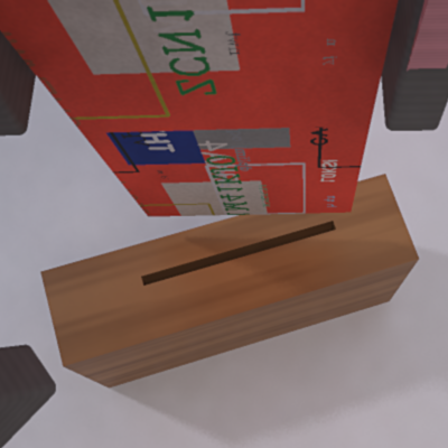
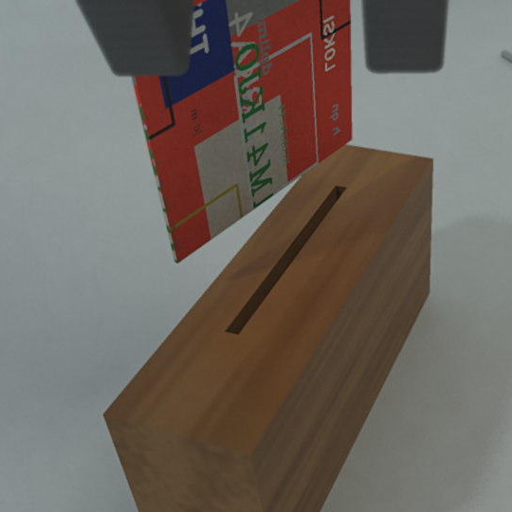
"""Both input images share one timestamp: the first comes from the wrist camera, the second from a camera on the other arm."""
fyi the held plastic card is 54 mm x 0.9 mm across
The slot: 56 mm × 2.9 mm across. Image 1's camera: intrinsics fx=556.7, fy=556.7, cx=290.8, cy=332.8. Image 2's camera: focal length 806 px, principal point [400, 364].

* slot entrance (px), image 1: [240, 252]
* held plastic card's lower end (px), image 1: [249, 213]
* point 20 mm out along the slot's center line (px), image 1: [235, 222]
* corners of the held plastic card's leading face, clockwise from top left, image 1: [153, 213], [345, 209], [345, 212], [153, 217]
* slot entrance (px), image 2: [292, 251]
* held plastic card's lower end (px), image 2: [271, 196]
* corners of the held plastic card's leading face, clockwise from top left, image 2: [179, 258], [345, 141], [348, 143], [183, 260]
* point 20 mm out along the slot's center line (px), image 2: [283, 166]
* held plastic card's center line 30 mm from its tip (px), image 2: [256, 61]
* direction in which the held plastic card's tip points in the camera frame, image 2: [-0.03, 0.66, 0.75]
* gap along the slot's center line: 9.4 mm
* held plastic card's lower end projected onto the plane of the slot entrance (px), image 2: [275, 233]
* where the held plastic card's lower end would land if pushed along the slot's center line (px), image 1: [250, 227]
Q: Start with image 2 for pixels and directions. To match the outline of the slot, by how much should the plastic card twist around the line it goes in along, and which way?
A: Anticlockwise, 17.2°.
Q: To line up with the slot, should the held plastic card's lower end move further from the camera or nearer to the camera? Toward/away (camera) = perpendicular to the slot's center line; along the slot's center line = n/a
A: nearer
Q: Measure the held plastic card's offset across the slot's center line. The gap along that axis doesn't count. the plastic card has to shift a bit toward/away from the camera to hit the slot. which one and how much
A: toward, 7.3 mm
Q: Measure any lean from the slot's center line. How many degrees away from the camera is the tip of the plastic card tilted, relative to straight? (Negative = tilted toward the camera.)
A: 5.8°
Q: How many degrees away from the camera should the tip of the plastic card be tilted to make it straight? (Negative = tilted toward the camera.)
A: -5.8°
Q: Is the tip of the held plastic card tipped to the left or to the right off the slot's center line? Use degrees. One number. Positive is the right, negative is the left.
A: -1.1
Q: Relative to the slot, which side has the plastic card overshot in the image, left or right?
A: Left
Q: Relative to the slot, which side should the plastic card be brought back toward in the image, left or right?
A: Right
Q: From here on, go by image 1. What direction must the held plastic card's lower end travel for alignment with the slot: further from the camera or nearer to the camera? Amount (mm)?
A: nearer, 7.0 mm
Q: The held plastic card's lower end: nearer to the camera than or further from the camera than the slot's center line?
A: further
